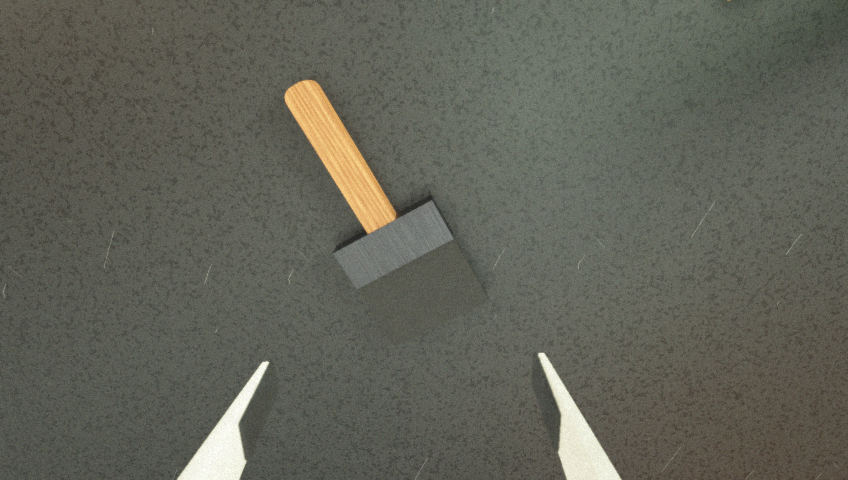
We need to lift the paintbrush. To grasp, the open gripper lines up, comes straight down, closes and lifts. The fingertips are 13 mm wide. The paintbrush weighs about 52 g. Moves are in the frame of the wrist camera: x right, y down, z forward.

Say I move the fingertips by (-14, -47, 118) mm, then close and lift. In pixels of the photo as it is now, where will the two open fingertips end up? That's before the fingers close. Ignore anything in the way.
(310, 241) and (464, 236)

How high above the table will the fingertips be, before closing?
7 mm

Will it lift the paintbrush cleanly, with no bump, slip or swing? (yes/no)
yes
